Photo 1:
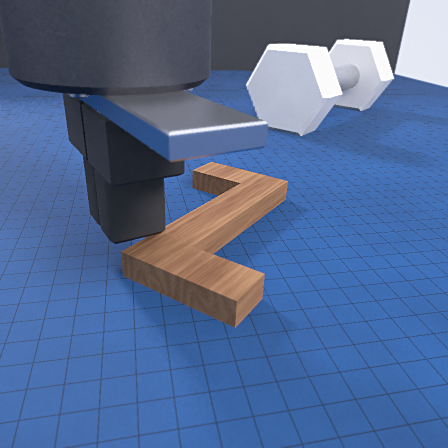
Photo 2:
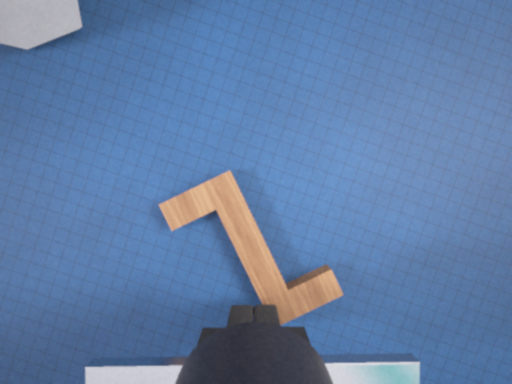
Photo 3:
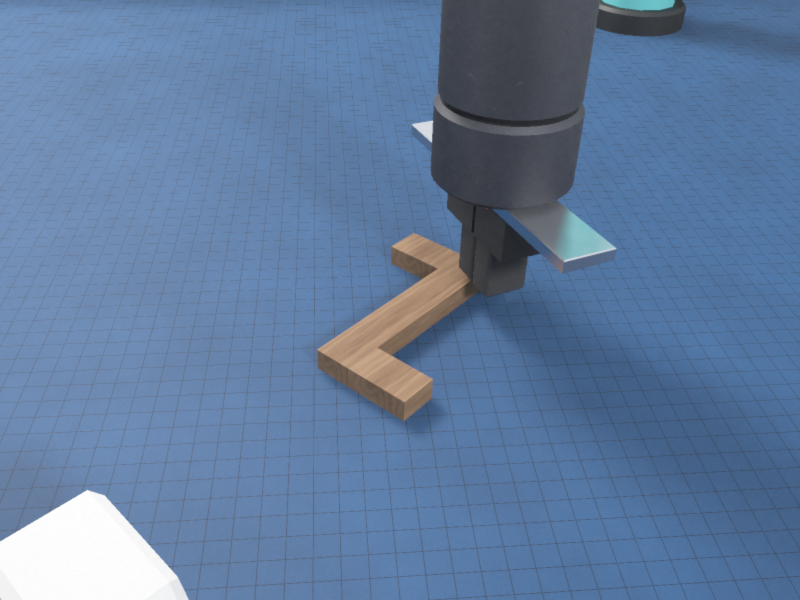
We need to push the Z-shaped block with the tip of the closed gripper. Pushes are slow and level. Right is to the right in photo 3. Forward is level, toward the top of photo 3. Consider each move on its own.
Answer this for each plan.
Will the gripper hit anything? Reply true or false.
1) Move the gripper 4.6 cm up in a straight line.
false
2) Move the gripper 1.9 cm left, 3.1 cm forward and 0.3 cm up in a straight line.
false
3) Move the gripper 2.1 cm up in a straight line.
false
